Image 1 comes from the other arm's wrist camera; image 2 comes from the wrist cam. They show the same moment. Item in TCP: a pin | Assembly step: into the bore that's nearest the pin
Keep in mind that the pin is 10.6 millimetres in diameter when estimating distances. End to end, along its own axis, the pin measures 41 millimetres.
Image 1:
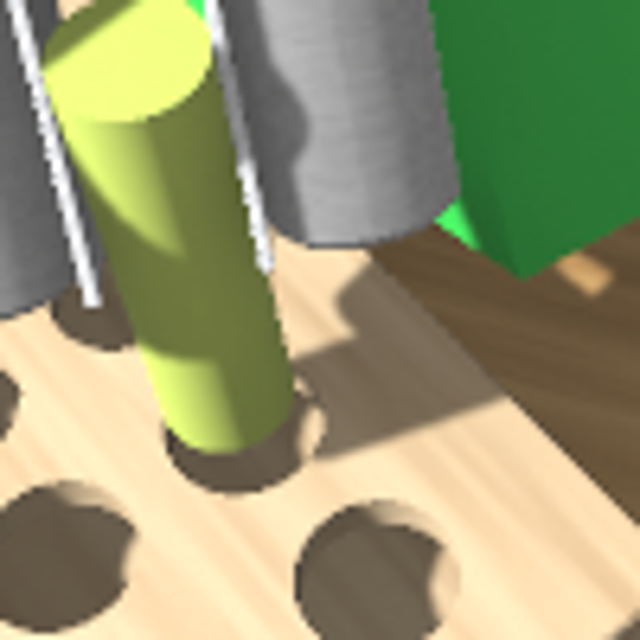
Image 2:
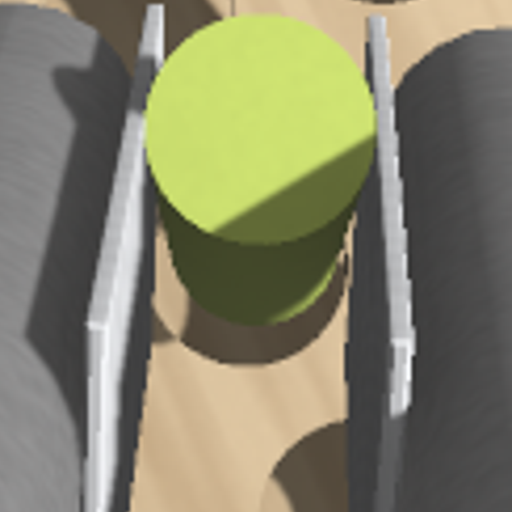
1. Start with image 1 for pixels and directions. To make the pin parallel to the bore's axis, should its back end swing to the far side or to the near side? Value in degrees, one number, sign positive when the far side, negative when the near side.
0
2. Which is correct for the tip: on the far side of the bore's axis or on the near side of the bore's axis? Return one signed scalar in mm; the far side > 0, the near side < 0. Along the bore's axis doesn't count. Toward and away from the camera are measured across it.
-1
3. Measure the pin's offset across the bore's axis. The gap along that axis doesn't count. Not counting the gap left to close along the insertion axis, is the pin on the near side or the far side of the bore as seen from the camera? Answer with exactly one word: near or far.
near
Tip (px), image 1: [228, 393]
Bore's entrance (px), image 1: [243, 423]
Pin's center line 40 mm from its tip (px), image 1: [129, 61]
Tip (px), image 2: [254, 240]
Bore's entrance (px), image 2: [246, 265]
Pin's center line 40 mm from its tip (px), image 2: [260, 130]
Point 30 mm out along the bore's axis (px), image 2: [249, 199]
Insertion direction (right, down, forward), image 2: [0.06, 0.20, 0.98]
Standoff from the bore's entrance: 6 mm
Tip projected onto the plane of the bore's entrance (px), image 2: [253, 252]
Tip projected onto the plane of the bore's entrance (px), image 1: [240, 433]
